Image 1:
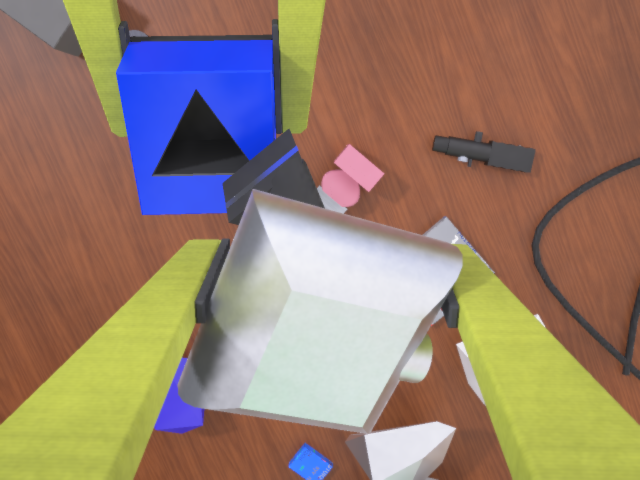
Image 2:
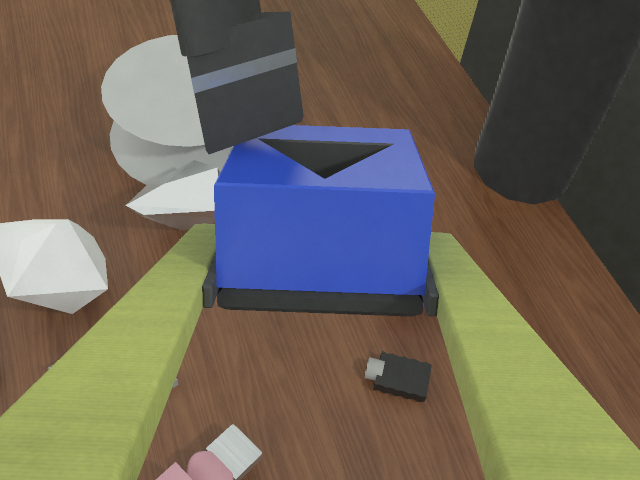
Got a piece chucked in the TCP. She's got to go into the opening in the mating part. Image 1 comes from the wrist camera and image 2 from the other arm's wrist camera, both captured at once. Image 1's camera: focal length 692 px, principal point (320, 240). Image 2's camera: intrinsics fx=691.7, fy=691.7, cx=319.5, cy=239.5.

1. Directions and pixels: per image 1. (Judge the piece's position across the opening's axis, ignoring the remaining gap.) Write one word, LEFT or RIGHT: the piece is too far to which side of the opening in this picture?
RIGHT
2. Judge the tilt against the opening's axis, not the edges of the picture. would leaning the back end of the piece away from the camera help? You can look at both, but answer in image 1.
yes
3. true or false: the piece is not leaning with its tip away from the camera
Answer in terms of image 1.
false
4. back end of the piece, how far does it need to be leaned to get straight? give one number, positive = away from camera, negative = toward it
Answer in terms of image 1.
+7°
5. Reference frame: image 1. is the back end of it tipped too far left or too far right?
right
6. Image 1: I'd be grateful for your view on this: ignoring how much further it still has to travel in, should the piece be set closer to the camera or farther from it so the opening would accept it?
closer
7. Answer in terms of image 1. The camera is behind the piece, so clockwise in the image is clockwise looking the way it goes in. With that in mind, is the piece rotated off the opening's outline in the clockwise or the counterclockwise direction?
It's rotated off in the clockwise direction.
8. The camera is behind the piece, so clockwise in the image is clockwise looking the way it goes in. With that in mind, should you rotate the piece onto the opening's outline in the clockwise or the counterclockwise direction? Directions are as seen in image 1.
Rotate it in the counterclockwise direction.
